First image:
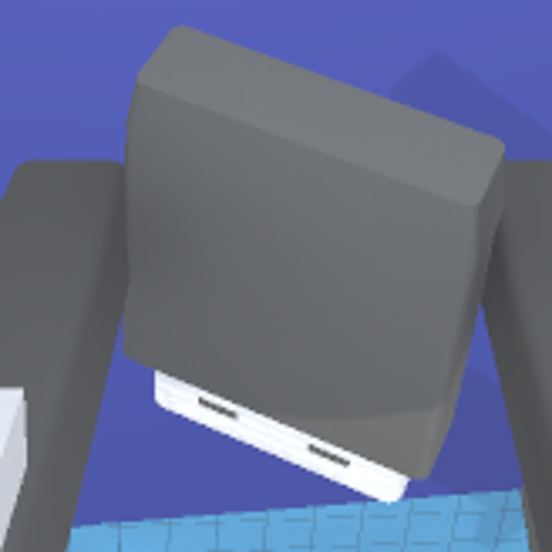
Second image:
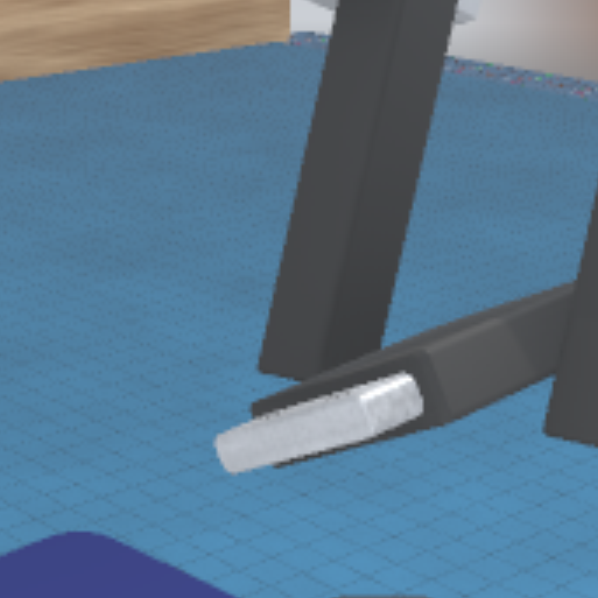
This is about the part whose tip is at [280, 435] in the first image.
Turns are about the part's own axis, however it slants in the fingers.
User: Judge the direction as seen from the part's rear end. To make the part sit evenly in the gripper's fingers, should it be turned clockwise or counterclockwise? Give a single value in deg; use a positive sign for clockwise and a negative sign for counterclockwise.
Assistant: -23

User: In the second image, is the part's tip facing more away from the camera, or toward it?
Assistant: Toward
